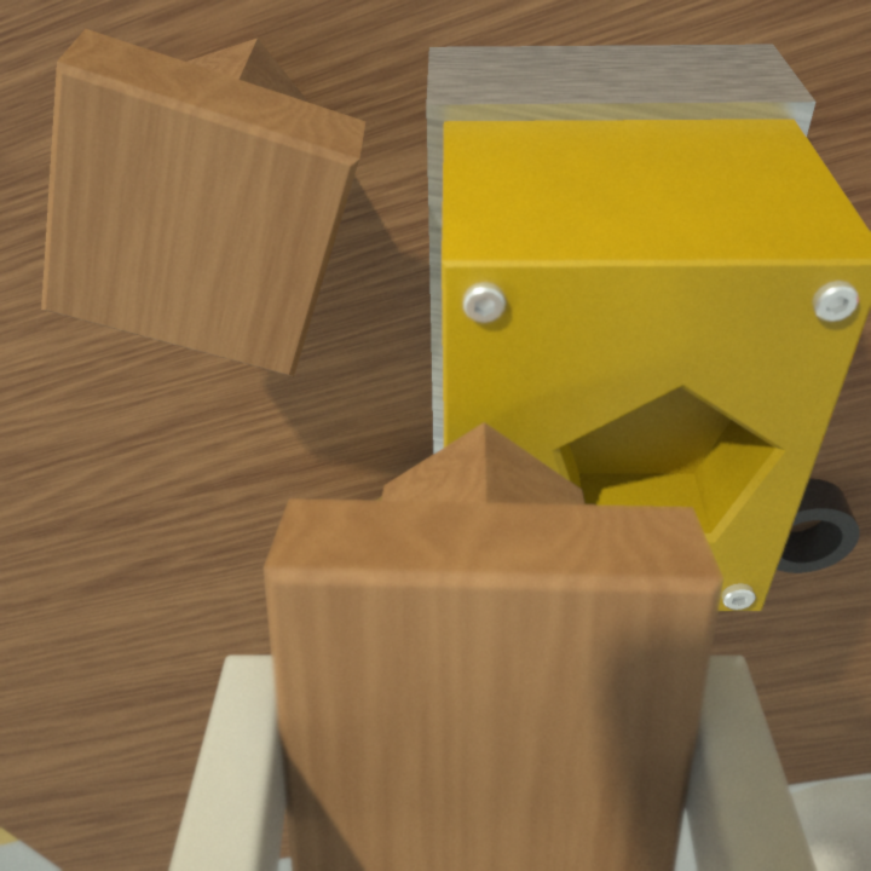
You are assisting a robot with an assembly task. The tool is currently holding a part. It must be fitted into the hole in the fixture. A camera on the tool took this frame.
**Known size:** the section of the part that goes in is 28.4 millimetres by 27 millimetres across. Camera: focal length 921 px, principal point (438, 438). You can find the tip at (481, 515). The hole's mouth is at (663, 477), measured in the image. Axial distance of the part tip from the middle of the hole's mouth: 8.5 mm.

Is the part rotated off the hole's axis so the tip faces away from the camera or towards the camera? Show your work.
If it were straight, the part would be seen about 47° from end-on
It's seen about 30° from end-on
Its tail end leans 47 - 30 = 17° towards the camera, so its tip points away from the camera
Answer: away

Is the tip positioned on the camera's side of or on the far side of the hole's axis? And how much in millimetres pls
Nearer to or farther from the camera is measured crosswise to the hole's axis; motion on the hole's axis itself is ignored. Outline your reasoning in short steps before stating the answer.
Tip at (481, 515), hole at (663, 477)
Gap along the axis ≈ 8.5 mm
Pushed straight in, it lands at (480, 474)
Its miss has a component of 26.5 px towards the camera
Scale that way ≈ 4.64 px/mm
Offset = 26.5 / 4.64 = 5.7 mm
Answer: 5.7 mm to the camera's side

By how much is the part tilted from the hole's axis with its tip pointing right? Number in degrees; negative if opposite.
-2
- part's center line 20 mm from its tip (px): (483, 594)
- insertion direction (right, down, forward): [0.01, -0.67, 0.74]
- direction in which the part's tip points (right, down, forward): [0.03, -0.43, 0.90]
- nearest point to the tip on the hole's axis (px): (672, 518)
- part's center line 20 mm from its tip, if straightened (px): (485, 627)
